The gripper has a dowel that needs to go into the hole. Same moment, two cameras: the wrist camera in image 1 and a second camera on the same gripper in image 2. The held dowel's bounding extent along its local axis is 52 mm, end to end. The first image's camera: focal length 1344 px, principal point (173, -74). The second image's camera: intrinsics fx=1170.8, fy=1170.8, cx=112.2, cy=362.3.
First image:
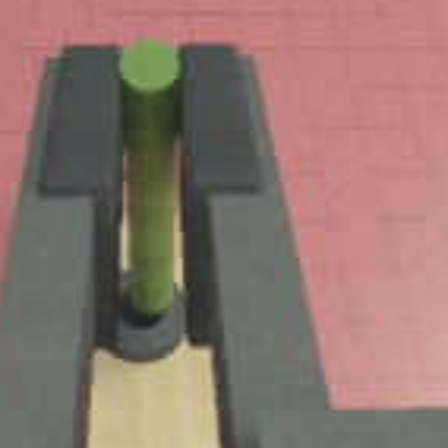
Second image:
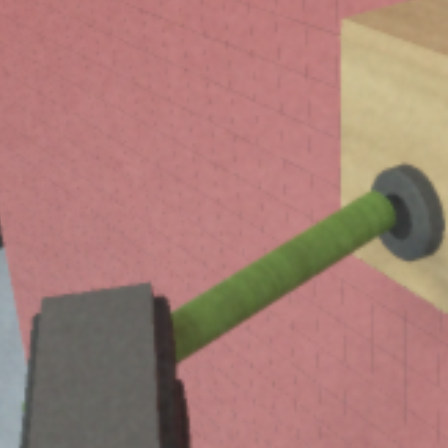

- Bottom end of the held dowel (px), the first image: (151, 292)
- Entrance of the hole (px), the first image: (140, 307)
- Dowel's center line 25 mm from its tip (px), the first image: (151, 200)
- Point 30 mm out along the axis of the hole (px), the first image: (163, 149)
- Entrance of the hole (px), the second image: (396, 216)
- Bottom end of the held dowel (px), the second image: (378, 210)
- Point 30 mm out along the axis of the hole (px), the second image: (184, 289)
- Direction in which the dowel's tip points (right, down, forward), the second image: [0.78, -0.48, 0.40]
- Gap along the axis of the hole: 2.2 mm
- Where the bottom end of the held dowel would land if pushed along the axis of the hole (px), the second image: (393, 205)
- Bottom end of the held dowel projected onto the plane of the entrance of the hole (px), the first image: (150, 302)

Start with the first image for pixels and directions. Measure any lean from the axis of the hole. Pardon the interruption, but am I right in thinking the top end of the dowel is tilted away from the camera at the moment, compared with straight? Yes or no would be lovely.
No

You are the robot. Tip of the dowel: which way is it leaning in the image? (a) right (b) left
a

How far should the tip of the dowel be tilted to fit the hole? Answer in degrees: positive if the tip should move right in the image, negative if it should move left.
-4°

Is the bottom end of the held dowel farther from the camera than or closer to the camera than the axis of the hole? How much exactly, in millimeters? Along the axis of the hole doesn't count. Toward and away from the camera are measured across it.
0.9 mm farther

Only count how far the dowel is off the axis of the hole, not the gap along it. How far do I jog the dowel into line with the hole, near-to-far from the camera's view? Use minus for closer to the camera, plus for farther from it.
-0.9 mm
